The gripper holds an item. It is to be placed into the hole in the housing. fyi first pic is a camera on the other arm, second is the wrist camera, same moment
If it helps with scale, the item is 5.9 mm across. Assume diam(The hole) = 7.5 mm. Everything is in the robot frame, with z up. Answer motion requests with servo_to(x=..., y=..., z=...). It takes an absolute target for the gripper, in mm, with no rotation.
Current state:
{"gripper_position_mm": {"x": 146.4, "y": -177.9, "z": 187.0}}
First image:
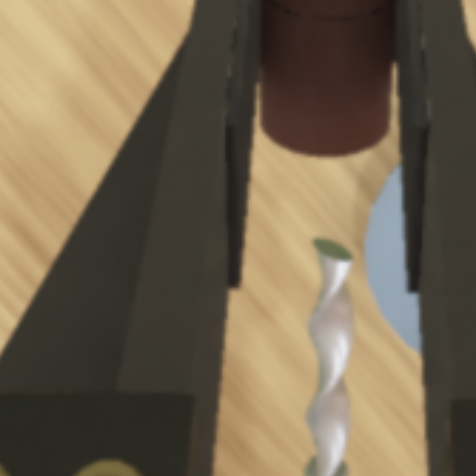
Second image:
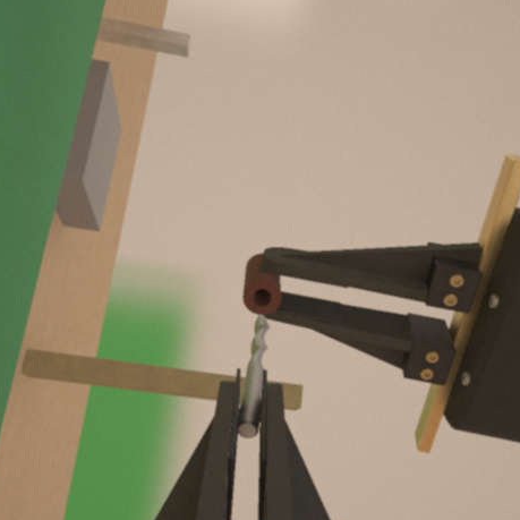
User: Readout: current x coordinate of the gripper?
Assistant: 146.4
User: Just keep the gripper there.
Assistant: servo_to(x=146.4, y=-177.9, z=187.0)
